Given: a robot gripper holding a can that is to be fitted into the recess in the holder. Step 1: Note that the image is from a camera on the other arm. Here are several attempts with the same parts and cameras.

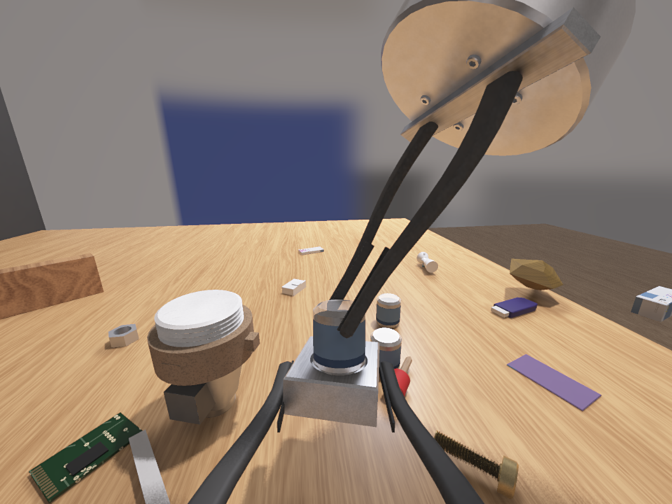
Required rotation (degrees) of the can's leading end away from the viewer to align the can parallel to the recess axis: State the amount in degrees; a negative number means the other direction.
2
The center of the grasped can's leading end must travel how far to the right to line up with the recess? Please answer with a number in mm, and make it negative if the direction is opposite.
-0.2
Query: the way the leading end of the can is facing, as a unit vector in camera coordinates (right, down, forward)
[0.00, 1.00, 0.08]

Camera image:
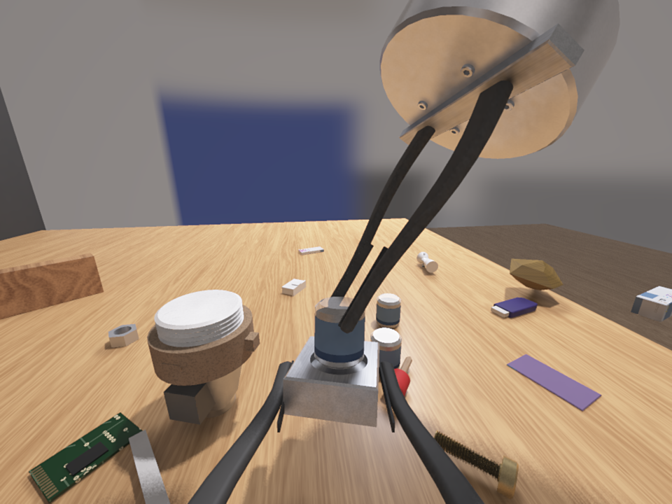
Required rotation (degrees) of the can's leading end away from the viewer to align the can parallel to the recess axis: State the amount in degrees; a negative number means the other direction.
0
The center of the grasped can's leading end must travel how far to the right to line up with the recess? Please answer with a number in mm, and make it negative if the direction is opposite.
0.0
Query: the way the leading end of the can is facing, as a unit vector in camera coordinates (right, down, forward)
[-0.02, 0.99, 0.12]

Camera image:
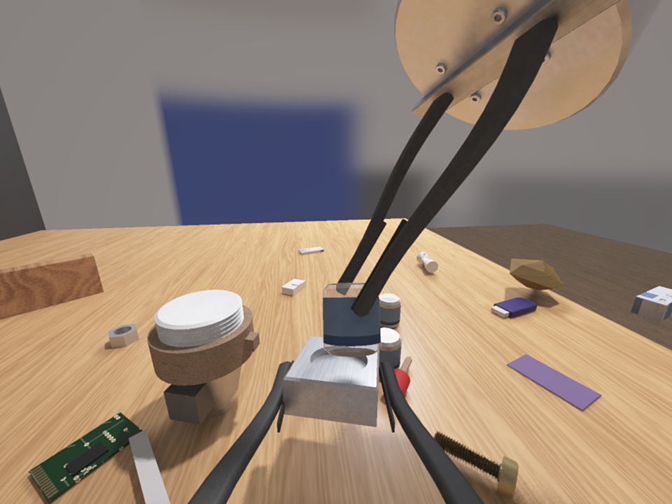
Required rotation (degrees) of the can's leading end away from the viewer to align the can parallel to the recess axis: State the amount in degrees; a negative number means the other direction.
16
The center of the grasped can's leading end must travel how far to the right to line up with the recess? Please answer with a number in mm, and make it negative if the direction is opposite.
-5.5
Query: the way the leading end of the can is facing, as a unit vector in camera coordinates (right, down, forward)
[0.02, 0.99, -0.16]

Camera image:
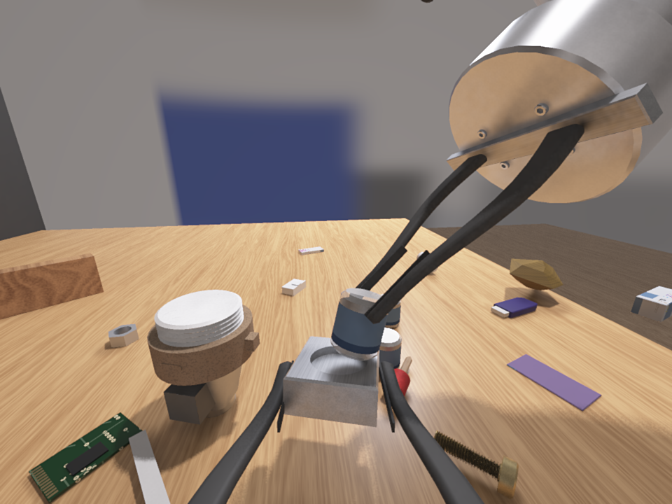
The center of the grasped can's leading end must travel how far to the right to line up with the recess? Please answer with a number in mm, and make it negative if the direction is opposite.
-6.5
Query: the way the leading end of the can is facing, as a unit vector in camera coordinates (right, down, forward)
[-0.21, 0.97, 0.12]

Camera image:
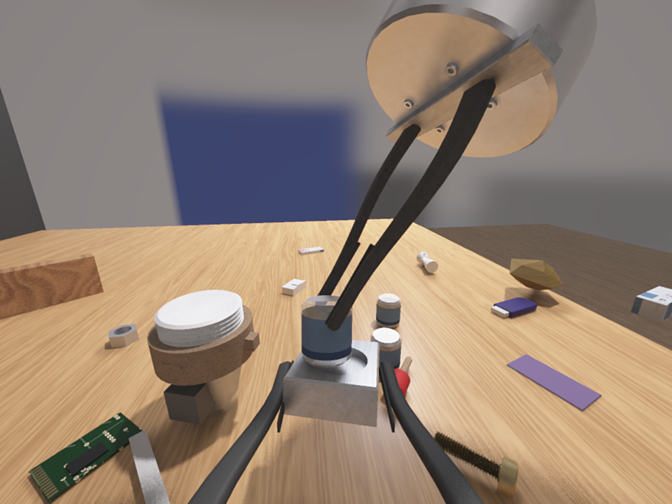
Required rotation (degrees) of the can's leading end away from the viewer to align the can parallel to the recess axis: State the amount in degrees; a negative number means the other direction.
2
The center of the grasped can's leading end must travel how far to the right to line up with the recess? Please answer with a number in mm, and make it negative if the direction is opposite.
5.6
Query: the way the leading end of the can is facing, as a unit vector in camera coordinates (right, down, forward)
[-0.01, 1.00, 0.08]

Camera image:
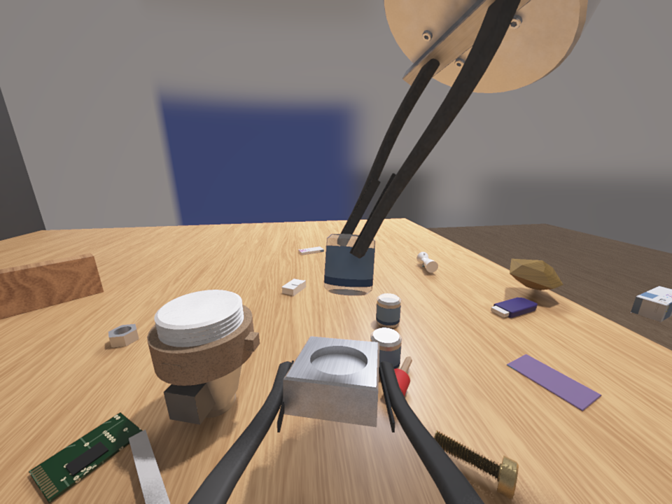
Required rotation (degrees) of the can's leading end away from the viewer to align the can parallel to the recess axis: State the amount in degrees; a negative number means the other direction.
6
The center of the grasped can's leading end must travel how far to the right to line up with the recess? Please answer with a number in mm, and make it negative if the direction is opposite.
-3.2
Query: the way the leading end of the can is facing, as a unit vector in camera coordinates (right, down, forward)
[-0.06, 1.00, 0.02]

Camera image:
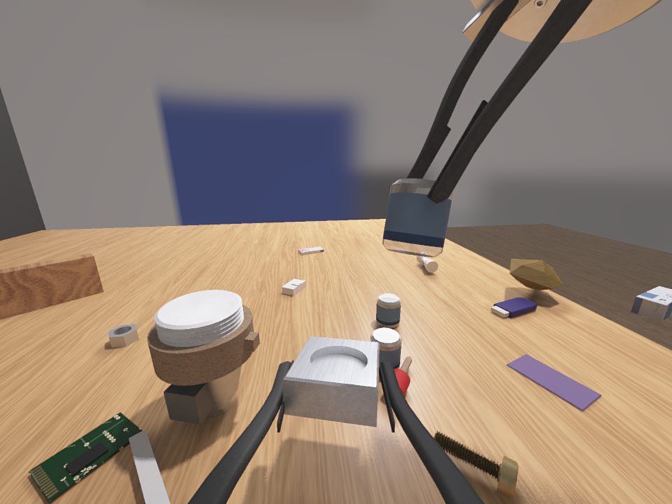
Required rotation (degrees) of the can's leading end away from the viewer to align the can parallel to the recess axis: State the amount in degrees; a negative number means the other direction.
2
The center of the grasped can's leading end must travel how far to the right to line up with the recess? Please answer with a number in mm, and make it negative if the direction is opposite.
-27.9
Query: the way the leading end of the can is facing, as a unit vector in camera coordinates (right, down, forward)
[-0.14, 0.99, 0.10]

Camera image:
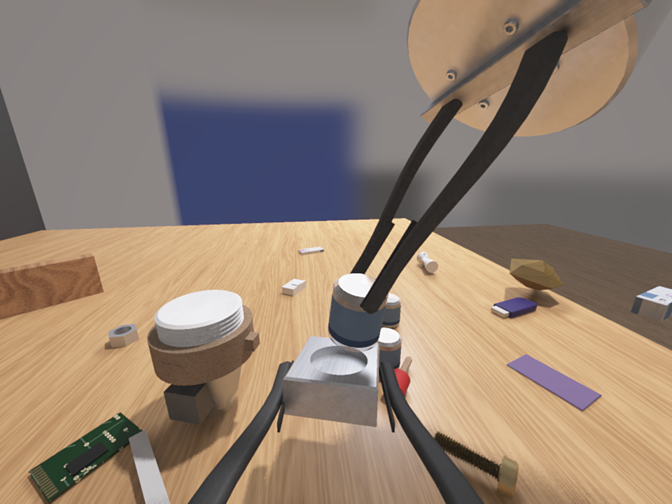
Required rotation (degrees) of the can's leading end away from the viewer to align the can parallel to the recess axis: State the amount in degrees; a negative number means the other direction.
-16
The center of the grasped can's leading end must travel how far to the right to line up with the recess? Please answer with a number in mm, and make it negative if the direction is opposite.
-5.9
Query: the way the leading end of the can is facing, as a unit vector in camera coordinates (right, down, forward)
[-0.11, 0.91, 0.39]
